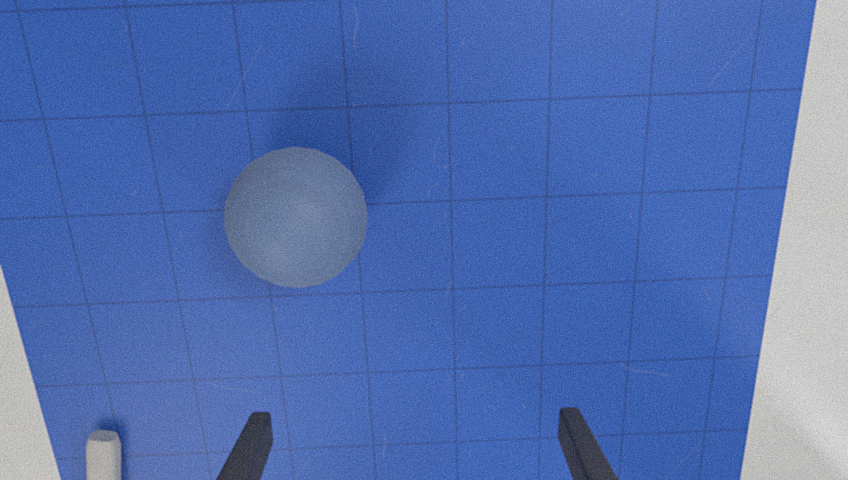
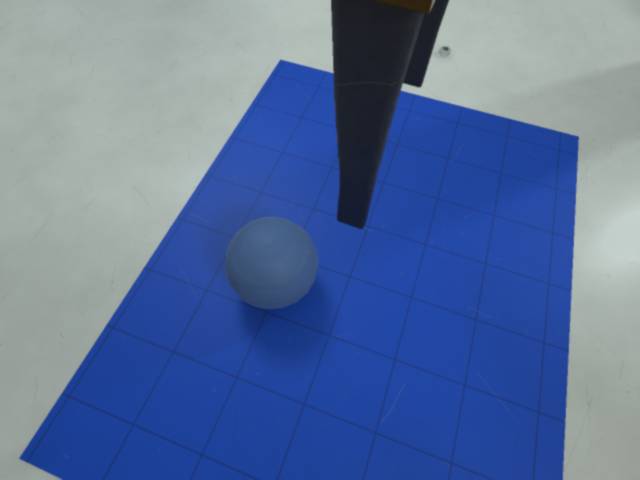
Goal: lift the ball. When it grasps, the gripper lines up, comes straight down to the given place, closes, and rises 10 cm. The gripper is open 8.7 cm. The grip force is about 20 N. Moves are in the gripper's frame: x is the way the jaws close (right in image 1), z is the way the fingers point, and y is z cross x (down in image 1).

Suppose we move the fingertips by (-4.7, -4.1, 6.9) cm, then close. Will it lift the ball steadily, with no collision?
Yes.

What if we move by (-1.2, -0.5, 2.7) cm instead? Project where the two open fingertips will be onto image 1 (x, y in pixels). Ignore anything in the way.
(254, 366) and (507, 362)

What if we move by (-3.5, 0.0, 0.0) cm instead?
(155, 430) and (443, 425)

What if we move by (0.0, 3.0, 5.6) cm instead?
(308, 405) and (522, 402)

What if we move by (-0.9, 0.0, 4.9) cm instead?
(275, 348) and (504, 345)
